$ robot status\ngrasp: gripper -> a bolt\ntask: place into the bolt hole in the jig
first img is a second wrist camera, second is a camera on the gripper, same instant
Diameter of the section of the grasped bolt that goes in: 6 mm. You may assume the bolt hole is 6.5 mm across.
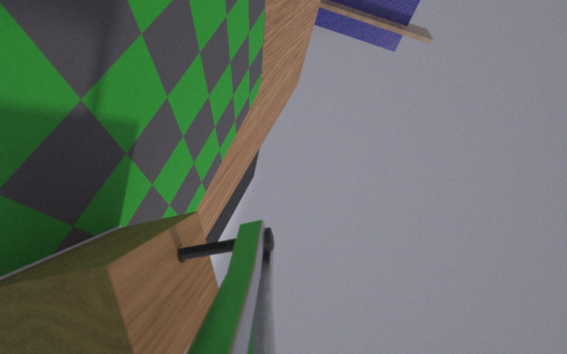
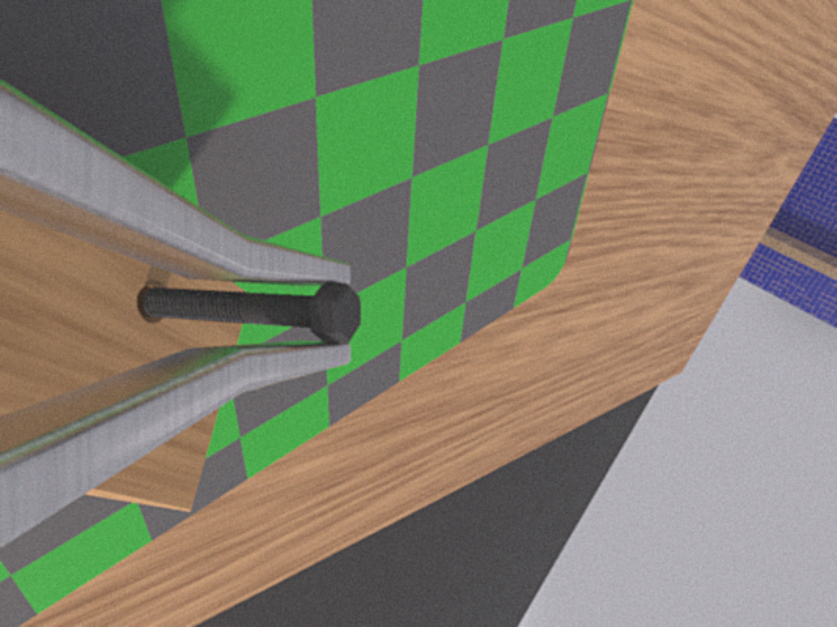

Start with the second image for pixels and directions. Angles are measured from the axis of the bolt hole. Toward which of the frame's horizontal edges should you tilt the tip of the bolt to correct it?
Toward the bottom edge
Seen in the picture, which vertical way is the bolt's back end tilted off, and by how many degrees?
Down, 2°
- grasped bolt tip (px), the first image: (182, 253)
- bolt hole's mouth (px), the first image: (181, 253)
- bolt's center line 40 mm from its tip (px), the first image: (265, 239)
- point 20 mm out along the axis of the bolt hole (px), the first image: (222, 245)
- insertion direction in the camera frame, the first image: [-0.97, 0.22, 0.11]
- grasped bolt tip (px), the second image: (154, 302)
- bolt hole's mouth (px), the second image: (153, 301)
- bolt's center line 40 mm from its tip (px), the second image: (333, 313)
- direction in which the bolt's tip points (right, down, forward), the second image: [-0.92, -0.05, 0.38]
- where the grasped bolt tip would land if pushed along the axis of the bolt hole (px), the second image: (153, 302)
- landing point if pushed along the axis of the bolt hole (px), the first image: (181, 254)
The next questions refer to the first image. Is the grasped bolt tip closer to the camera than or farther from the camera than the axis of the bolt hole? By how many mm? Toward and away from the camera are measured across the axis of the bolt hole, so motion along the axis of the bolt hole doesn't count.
0 mm
